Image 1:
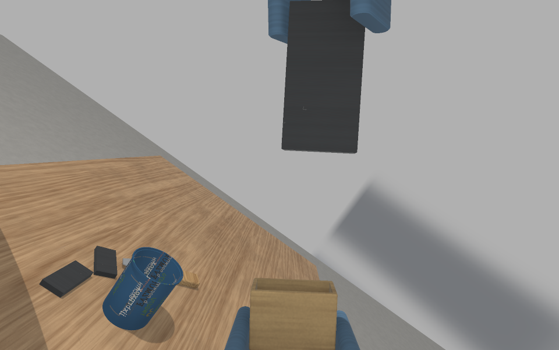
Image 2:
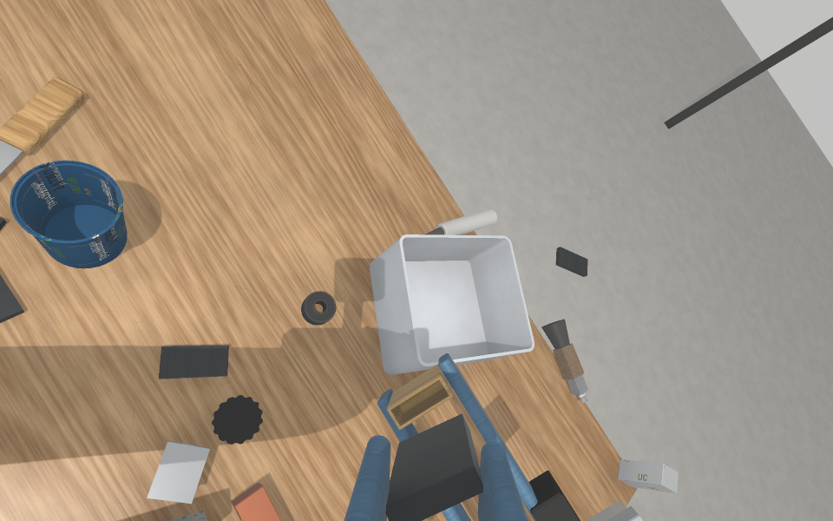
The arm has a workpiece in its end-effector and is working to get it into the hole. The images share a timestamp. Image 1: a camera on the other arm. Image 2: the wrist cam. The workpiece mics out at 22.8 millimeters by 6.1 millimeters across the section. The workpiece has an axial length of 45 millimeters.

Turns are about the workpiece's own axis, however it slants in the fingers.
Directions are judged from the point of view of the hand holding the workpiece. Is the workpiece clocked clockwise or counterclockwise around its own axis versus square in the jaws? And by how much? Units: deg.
counterclockwise, 27 degrees
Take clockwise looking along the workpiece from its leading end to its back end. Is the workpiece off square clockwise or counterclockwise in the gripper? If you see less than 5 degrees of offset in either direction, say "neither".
clockwise
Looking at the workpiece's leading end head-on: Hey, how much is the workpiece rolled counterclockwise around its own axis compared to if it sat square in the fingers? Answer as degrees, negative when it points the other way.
-27
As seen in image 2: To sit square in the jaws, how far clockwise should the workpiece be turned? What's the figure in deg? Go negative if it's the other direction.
27
